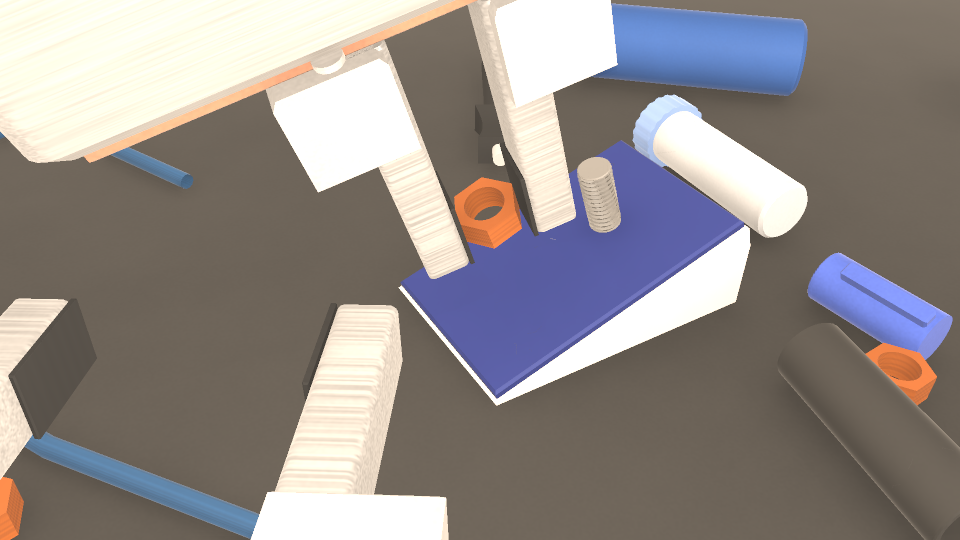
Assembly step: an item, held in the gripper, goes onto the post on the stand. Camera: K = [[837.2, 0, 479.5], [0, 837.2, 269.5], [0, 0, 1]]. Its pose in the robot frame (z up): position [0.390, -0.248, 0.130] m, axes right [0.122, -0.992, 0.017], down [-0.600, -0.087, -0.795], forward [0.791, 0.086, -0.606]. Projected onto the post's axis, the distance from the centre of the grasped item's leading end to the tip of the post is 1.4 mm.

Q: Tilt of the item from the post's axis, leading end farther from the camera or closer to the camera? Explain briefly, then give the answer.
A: Leading end at [492, 222]
10 mm back along its center line: [480, 194]
If it were straight, that would be at [480, 188]
The difference has a component of 4.6 px closer to the camera
At about 3.1 px/mm, that's 4.6 / 3.1 = 1.5 mm
Its rear end leans asin(1.5 / 10) = 9° that way, so its leading end points farther from the camera
=> farther
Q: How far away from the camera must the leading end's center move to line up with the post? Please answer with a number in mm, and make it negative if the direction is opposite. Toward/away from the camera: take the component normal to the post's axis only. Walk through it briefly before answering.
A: Leading end at [492, 222], post at [593, 167]
Gap along the axis ≈ 1.4 mm
Pushed straight on, it lands at [493, 226]
Its miss has a component of 29.2 px closer to the camera
Scale that way ≈ 3.0 px/mm
Offset = 29.2 / 3.0 = 9.7 mm
=> 9.7
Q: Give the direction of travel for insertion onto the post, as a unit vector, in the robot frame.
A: [0.19, -0.25, -0.95]
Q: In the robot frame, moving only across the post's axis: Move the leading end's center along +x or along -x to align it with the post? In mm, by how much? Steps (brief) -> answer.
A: Move right ≈ 24.8 mm, along [0.20, -0.94, 0.29]
Move farther from the camera ≈ 9.8 mm, along [0.96, 0.25, 0.13]
x: 24.8 × 0.2 + 9.8 × 0.96 = 14.4 mm
=> +x, 14.4 mm
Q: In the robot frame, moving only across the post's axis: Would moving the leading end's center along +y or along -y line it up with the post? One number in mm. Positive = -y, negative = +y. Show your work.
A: Move right ≈ 24.8 mm, along [0.20, -0.94, 0.29]
Move farther from the camera ≈ 9.8 mm, along [0.96, 0.25, 0.13]
y: 24.8 × -0.94 + 9.8 × 0.25 = -20.9 mm
=> 20.9
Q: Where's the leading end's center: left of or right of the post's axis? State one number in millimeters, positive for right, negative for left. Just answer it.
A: -24.8
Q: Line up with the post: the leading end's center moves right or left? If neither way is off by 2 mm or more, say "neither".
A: right
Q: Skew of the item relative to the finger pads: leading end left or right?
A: right
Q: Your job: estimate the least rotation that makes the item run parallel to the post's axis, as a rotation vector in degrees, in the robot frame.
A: [0, 8, -2]
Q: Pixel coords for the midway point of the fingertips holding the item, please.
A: [495, 231]
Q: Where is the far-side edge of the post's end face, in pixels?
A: [590, 157]
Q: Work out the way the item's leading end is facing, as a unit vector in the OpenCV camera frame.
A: [0.26, 0.54, 0.80]
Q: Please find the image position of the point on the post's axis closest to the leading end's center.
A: [592, 163]
